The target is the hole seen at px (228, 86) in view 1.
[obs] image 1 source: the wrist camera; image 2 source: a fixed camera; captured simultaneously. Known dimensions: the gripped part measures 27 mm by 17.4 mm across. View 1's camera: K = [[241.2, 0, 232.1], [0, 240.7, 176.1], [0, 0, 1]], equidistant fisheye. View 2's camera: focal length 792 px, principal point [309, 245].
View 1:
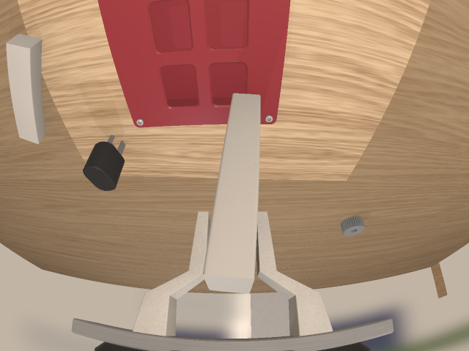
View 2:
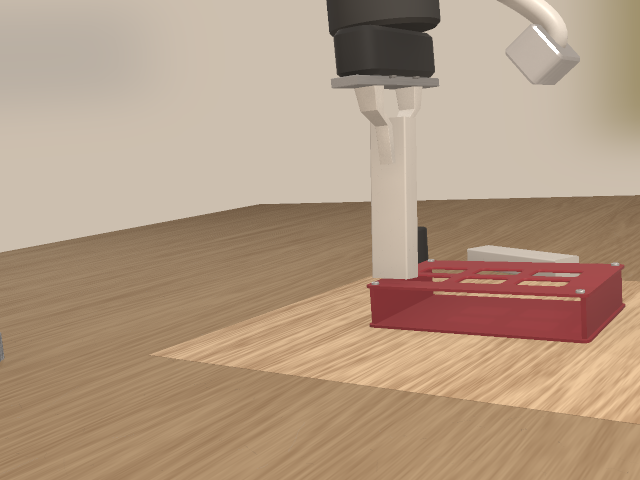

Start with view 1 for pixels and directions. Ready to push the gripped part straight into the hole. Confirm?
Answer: No. Swing the gripped part's rear end 5 deg to the right, pivoting on its tip. Move the gripped part 10.4 mm to the left and 18.4 mm toward the viewer. Then guide it straight in.
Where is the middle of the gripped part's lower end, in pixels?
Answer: [245, 111]
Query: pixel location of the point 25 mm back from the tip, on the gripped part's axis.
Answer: [243, 136]
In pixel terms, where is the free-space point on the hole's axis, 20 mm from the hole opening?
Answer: [228, 104]
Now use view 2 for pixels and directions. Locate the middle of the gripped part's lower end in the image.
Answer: [395, 277]
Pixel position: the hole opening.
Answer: [426, 277]
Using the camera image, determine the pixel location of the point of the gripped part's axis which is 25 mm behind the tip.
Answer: [394, 240]
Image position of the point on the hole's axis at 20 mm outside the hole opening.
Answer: [424, 249]
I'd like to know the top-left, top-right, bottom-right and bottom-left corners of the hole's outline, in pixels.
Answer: [399, 280], [412, 274], [453, 275], [440, 281]
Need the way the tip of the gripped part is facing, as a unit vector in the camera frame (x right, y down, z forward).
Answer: [0.02, 1.00, 0.06]
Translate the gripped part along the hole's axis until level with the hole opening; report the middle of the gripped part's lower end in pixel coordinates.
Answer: [395, 280]
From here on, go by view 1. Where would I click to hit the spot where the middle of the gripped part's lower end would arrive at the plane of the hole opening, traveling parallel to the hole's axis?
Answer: [245, 109]
